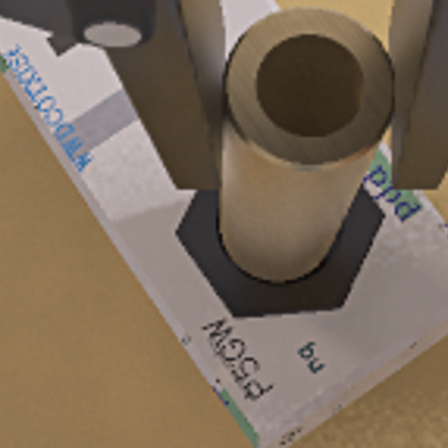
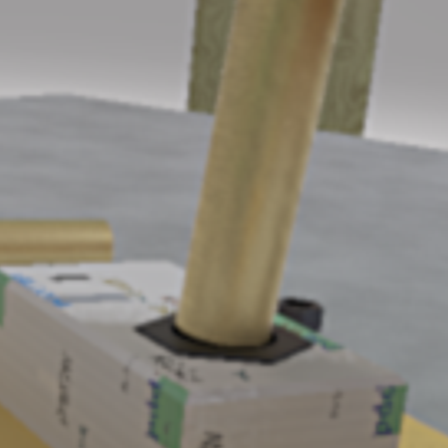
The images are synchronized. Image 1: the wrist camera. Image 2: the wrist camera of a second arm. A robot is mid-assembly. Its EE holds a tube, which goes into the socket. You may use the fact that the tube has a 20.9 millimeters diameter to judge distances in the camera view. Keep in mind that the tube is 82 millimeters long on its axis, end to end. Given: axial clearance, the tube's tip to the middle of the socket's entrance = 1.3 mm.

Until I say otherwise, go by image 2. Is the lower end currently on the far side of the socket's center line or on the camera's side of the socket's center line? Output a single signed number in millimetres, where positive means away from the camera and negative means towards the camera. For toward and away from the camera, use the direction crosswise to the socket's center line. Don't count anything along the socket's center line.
-1
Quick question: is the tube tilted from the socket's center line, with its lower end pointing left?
Yes
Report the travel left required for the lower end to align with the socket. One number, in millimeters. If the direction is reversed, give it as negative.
0
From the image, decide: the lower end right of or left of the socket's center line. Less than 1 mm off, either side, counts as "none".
none
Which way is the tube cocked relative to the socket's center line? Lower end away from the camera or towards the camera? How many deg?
Away, 3 deg
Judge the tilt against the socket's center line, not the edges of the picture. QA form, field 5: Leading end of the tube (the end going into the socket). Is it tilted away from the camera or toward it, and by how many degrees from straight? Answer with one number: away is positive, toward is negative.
3°
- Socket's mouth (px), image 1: (279, 223)
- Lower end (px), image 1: (277, 225)
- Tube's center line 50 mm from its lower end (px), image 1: (293, 156)
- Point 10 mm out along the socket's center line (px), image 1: (277, 208)
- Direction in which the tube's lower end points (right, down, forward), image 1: [-0.07, 0.25, 0.97]
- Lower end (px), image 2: (222, 328)
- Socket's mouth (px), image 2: (224, 333)
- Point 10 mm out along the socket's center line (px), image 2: (228, 288)
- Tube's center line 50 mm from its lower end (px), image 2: (269, 98)
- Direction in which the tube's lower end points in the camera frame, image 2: [-0.16, 0.90, 0.40]
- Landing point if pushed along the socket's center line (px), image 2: (221, 333)
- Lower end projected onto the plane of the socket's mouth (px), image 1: (277, 227)
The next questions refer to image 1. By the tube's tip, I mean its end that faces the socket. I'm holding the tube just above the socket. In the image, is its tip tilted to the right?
No
